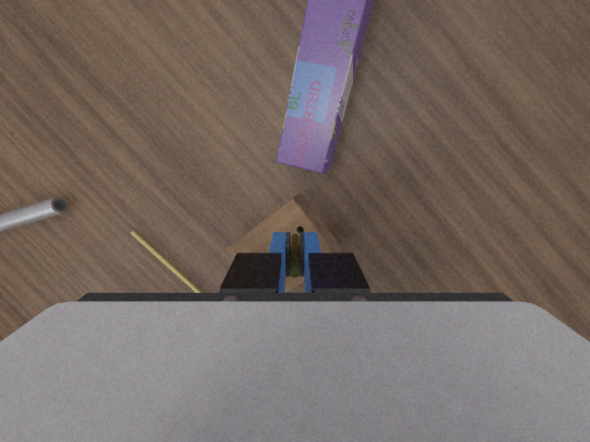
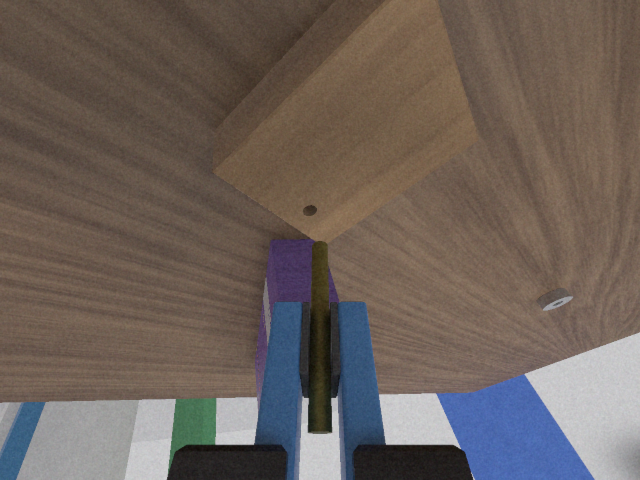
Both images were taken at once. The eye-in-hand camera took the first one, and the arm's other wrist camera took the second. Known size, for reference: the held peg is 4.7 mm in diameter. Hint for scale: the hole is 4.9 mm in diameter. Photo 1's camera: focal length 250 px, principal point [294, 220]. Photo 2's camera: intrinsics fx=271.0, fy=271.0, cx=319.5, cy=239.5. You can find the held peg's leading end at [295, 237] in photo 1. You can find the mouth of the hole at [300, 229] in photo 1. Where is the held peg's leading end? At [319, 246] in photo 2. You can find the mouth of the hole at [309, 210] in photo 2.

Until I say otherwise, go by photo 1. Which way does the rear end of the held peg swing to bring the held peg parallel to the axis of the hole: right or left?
left
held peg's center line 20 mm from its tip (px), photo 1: [295, 250]
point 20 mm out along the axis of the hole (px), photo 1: [293, 239]
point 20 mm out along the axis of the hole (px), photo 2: [323, 257]
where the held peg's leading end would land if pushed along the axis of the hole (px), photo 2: [309, 210]
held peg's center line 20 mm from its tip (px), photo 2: [319, 308]
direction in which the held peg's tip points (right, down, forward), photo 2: [0.00, -0.76, 0.65]
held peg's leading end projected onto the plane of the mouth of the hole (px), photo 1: [300, 229]

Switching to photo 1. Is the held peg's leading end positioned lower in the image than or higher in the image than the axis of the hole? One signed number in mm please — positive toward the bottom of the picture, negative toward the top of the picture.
0

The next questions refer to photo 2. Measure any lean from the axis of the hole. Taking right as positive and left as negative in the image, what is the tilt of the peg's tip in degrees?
13°

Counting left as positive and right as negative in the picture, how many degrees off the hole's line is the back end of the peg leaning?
13°
